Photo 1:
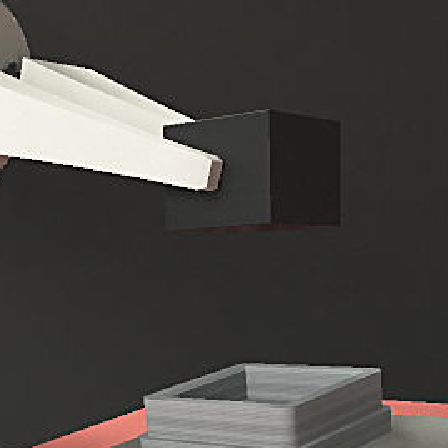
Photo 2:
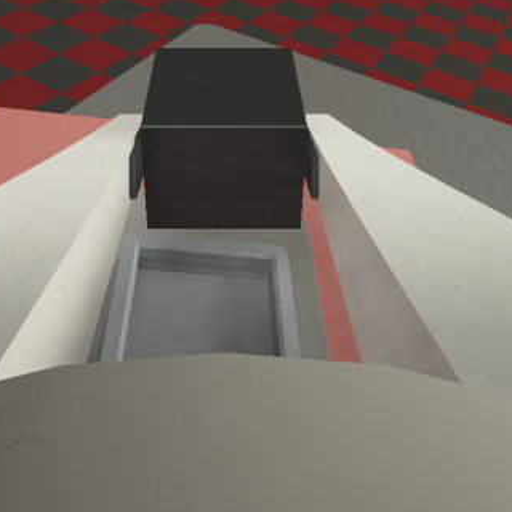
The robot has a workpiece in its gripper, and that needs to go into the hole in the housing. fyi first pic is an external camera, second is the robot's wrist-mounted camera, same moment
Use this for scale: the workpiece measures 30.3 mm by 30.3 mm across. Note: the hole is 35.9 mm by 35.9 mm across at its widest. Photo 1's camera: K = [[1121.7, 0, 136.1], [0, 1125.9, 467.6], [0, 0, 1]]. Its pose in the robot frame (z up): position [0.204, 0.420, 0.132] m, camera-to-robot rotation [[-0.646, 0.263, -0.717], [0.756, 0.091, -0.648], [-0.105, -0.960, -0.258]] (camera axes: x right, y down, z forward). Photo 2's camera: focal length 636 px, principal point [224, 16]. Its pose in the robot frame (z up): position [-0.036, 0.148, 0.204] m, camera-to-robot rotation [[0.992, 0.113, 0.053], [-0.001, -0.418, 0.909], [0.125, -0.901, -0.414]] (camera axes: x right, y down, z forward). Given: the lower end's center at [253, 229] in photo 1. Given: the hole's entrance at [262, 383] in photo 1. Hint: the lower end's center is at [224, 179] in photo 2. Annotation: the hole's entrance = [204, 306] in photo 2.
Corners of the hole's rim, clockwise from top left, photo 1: [162, 395], [245, 366], [361, 371], [283, 403]
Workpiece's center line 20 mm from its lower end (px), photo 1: [252, 143]
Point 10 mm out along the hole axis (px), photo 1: [259, 343]
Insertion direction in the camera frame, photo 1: [0.11, 0.96, 0.26]
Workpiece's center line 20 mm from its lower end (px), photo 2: [224, 101]
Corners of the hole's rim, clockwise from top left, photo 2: [139, 244], [272, 256], [284, 381], [119, 368]
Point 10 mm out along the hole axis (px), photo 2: [209, 276]
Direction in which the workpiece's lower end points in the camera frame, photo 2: [0.00, 0.90, 0.43]
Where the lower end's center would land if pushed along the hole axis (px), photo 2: [204, 303]
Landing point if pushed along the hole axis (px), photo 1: [265, 383]
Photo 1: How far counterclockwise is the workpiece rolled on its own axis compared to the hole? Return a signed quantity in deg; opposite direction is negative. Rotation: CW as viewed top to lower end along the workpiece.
0
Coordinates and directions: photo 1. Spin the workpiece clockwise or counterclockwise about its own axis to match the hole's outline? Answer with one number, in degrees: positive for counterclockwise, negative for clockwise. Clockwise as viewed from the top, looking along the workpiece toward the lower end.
0
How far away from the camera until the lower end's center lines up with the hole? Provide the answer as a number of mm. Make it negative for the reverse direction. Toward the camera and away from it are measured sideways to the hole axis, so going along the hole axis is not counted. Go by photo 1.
0.5
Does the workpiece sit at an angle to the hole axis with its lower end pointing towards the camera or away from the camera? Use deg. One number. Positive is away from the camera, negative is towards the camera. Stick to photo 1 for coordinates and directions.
-6
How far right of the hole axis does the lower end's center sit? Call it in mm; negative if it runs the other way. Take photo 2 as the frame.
-0.2
